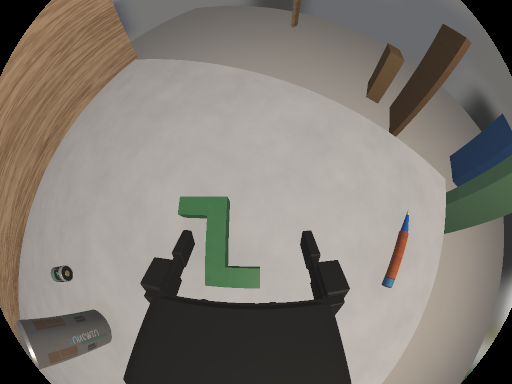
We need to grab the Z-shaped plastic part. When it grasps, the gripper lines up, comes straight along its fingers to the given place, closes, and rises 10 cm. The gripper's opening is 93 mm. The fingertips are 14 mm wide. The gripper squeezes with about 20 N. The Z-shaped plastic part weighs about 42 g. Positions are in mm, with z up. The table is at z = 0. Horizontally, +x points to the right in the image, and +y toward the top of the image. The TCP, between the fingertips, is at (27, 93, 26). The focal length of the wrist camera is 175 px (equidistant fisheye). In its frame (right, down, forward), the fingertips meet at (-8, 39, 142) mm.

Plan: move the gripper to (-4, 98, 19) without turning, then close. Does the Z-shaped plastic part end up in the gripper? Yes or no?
Yes

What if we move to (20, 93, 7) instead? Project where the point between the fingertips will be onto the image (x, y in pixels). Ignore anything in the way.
(240, 240)
